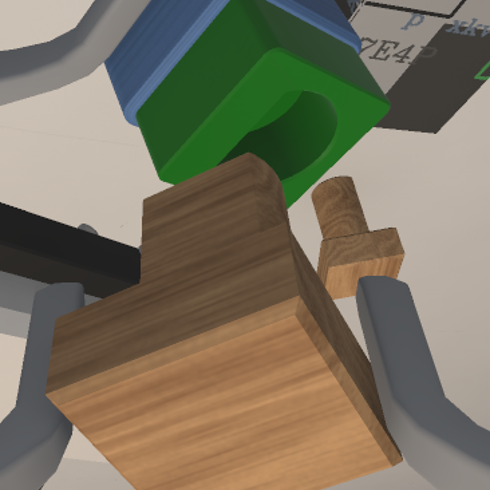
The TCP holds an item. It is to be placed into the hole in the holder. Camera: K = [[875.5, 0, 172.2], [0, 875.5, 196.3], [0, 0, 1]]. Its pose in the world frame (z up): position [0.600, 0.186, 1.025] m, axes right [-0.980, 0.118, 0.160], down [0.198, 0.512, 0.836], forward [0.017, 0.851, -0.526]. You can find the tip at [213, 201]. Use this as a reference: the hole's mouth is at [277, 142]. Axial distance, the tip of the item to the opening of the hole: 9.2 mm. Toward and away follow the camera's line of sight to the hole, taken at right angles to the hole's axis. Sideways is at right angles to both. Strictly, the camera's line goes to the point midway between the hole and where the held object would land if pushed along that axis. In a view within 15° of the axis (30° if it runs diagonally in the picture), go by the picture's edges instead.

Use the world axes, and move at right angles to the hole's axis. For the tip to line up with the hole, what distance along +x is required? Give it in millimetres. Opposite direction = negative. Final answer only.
-12.1
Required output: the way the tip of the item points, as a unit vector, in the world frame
[-0.10, 0.38, -0.92]
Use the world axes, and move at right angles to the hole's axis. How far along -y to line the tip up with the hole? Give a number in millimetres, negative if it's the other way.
-4.0
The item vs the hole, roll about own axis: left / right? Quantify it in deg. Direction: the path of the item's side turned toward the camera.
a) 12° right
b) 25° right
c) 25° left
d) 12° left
b
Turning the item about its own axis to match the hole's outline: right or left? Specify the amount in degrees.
left, 25°
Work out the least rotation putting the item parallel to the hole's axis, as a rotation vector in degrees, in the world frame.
[-15, -14, -4]
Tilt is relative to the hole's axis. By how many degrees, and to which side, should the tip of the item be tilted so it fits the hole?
10° to the left
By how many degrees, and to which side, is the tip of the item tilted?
10° to the right
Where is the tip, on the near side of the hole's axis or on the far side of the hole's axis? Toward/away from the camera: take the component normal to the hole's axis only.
near side
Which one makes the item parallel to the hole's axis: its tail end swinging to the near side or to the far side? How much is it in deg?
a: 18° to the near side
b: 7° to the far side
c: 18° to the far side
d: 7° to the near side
c
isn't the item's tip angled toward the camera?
no
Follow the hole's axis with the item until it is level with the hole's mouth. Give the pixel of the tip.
[192, 151]
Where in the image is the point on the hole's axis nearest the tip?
[301, 189]
